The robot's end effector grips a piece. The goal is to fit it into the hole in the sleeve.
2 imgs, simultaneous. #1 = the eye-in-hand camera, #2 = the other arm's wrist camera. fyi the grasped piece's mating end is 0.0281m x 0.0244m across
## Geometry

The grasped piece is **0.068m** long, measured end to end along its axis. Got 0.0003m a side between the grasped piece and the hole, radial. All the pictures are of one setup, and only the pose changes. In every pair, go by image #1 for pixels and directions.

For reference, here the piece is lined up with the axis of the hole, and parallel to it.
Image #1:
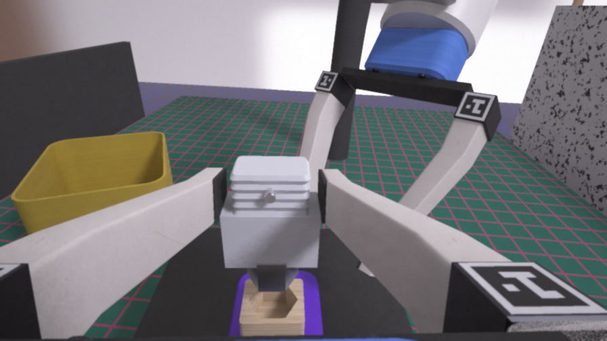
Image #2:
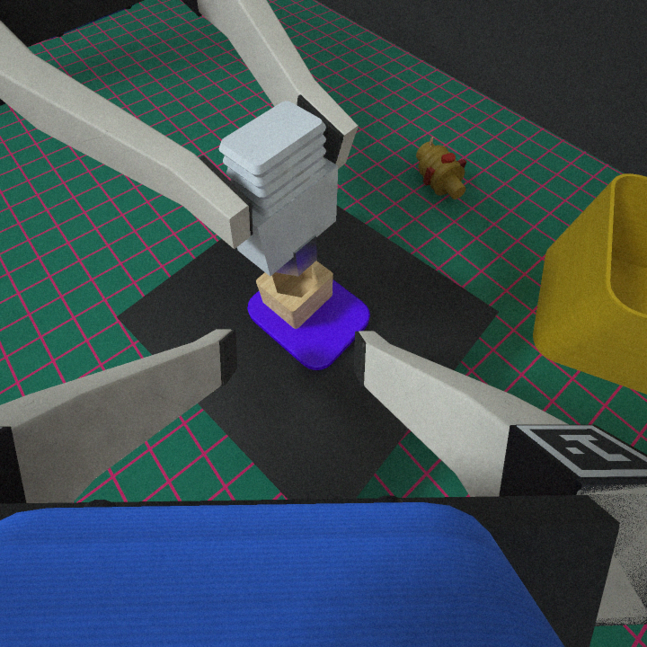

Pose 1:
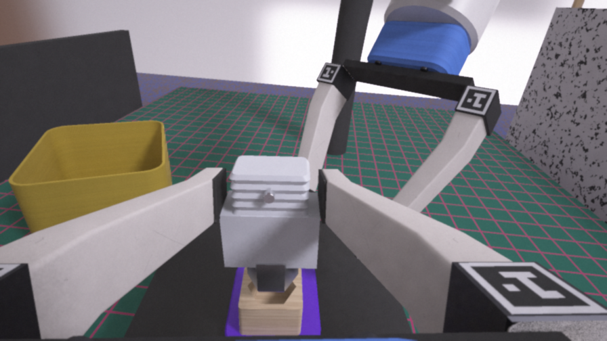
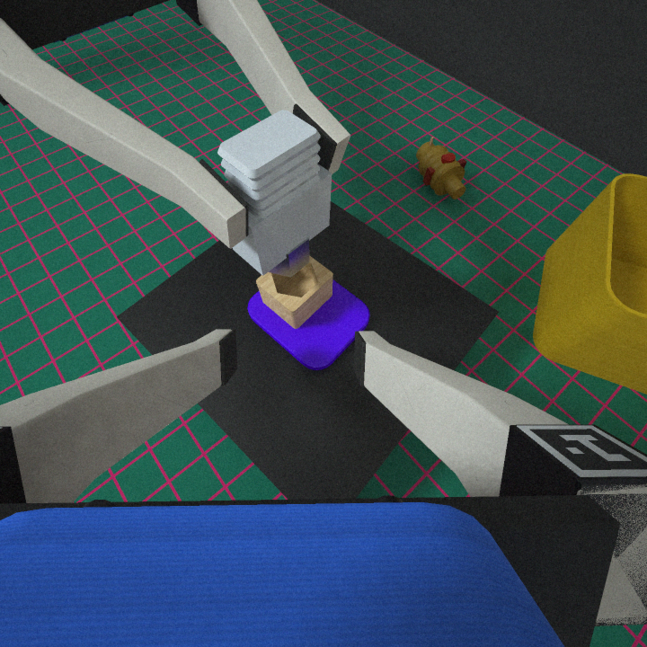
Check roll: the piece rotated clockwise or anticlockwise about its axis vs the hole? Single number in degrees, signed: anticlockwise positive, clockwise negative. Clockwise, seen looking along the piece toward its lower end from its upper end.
-2
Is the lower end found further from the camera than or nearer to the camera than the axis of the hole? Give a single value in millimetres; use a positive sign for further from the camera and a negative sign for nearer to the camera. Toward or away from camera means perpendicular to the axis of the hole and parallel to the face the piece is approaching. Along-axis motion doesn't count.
-5
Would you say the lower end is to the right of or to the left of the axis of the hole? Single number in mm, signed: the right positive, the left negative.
0
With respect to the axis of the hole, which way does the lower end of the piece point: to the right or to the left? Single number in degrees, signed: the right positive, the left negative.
2
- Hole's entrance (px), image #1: (271, 286)
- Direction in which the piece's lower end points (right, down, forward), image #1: [-0.03, 0.89, 0.46]
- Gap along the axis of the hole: 14 mm

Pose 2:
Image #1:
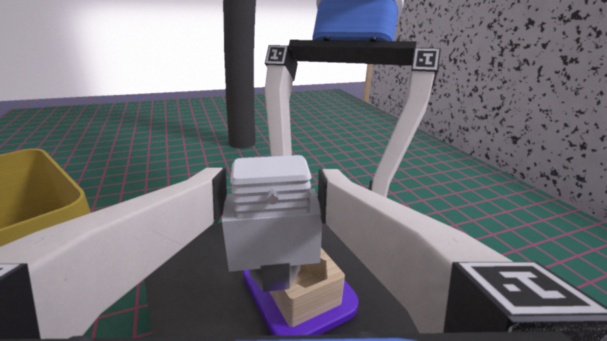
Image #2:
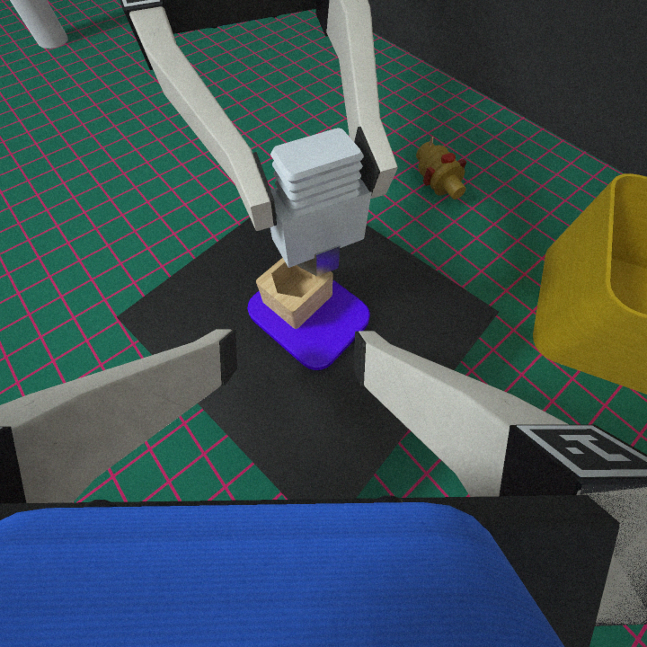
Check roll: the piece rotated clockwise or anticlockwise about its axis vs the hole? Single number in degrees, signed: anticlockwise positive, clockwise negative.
-21
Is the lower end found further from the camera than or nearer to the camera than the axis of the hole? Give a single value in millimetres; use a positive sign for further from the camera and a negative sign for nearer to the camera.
-7
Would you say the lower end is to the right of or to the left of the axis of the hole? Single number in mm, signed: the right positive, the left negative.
-17
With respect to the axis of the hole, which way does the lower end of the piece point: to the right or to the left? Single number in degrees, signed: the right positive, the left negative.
1
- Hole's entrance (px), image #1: (305, 268)
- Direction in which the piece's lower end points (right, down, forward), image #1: [-0.01, 0.87, 0.49]
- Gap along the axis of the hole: 2 mm

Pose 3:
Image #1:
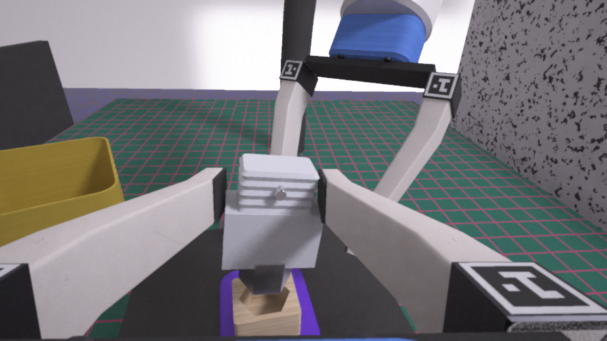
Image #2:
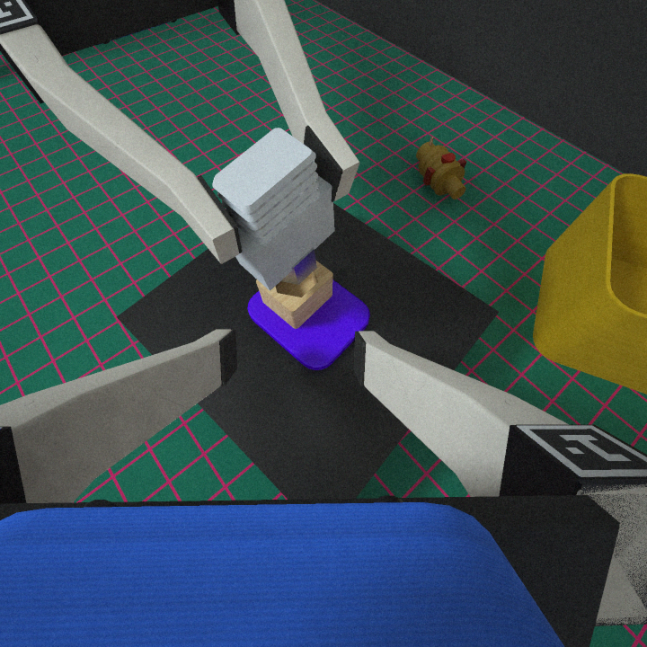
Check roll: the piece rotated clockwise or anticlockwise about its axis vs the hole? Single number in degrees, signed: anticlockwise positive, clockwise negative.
-2
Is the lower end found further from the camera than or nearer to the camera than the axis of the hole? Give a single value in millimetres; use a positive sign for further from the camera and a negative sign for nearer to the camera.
0
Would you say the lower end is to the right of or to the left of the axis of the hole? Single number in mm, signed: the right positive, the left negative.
0
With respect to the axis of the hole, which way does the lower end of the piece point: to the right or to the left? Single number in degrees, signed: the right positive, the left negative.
-7
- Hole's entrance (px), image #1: (265, 295)
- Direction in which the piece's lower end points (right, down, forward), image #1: [-0.15, 0.90, 0.40]
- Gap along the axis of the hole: 13 mm
